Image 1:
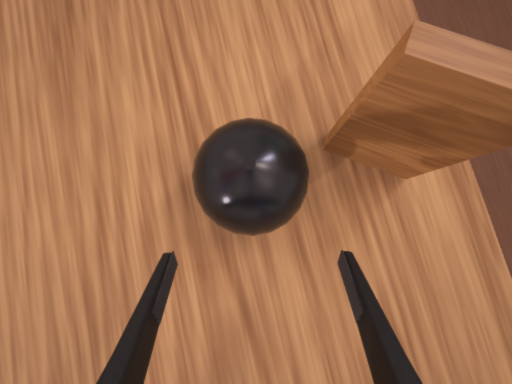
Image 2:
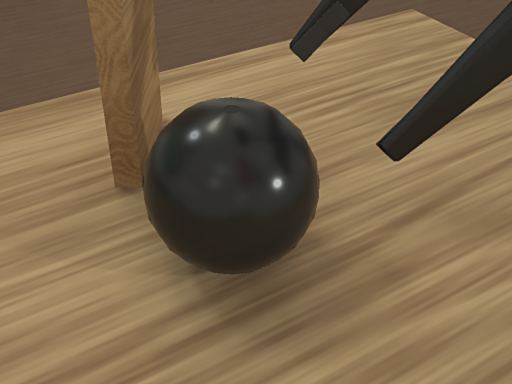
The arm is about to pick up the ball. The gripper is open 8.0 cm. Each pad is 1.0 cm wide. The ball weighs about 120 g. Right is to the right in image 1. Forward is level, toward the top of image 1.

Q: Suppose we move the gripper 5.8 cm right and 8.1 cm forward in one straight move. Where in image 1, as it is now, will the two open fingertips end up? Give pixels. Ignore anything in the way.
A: (290, 102) and (441, 101)

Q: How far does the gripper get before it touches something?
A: About 3.9 cm
